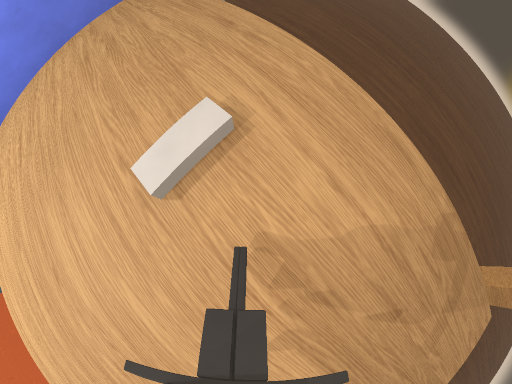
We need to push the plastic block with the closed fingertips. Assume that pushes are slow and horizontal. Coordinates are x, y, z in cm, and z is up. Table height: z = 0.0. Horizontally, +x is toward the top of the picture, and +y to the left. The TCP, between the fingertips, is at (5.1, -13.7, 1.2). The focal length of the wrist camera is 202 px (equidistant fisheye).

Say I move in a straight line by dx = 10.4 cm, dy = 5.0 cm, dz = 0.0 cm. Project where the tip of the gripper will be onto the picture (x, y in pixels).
(184, 121)

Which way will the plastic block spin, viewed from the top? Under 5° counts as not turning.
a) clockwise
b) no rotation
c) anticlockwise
c

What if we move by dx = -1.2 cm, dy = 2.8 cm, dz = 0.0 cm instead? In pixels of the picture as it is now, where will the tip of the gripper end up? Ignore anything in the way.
(202, 265)

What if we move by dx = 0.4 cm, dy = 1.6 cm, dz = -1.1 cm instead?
(221, 244)
